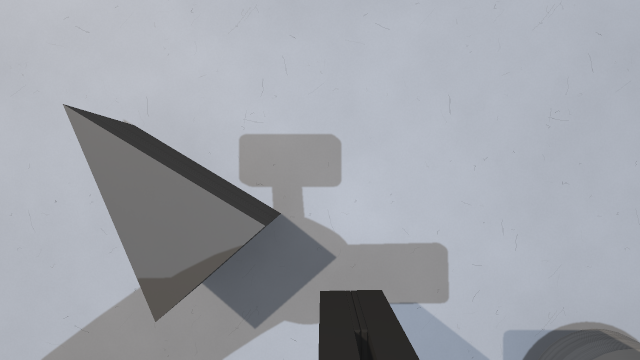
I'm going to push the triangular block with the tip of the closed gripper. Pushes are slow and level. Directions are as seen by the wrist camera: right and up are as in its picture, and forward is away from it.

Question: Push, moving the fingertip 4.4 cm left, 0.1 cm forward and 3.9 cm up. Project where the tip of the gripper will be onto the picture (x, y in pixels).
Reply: (240, 220)

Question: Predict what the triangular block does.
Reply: It slides, and turns counterclockwise by about 20° (seen from above).
